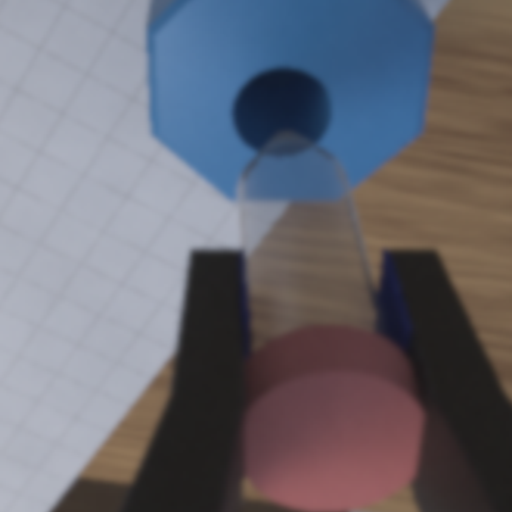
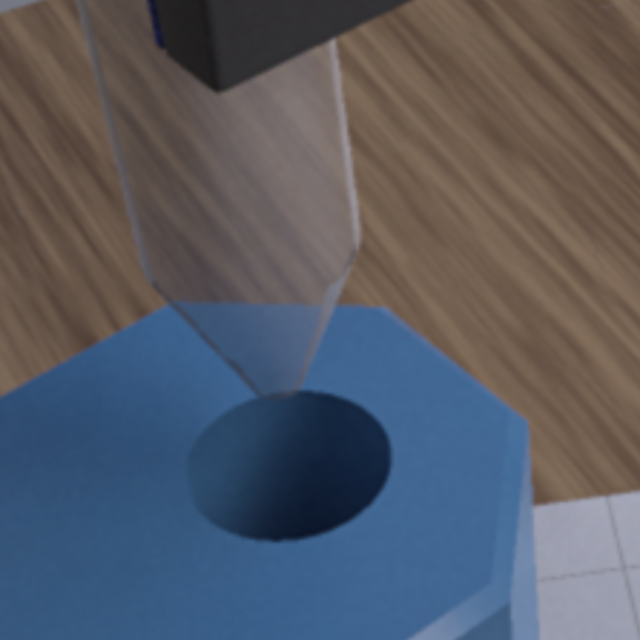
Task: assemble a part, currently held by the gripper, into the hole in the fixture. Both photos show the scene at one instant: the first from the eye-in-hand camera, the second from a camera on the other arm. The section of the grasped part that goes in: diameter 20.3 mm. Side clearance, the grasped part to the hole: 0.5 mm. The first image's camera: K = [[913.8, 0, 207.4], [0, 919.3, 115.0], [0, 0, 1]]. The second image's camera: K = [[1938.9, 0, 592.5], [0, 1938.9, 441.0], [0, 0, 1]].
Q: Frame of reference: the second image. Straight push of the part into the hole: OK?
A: Yes. It's lined up and straight, so push it straight in.
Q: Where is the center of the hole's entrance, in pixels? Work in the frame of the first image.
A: (282, 113)
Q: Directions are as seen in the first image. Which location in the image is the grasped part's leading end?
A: (285, 141)
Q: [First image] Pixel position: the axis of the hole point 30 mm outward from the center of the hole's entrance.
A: (293, 189)
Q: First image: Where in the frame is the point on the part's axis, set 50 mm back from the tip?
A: (310, 302)
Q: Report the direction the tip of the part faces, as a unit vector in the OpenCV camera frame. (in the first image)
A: [0.00, -0.46, 0.89]
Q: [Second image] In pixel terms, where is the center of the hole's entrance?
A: (289, 463)
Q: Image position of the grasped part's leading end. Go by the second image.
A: (277, 382)
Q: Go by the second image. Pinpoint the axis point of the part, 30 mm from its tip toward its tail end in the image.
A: (231, 140)
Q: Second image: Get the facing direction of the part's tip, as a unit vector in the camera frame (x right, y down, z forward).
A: [0.02, 0.69, 0.73]
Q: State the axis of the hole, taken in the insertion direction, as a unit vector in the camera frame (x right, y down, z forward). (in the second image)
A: [0.01, 0.69, 0.73]
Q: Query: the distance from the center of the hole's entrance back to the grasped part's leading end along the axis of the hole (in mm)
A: 11.8 mm
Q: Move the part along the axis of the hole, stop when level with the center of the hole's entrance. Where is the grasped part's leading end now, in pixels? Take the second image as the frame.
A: (291, 462)
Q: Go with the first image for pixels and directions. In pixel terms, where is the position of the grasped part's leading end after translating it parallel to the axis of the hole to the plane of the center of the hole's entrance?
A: (281, 114)
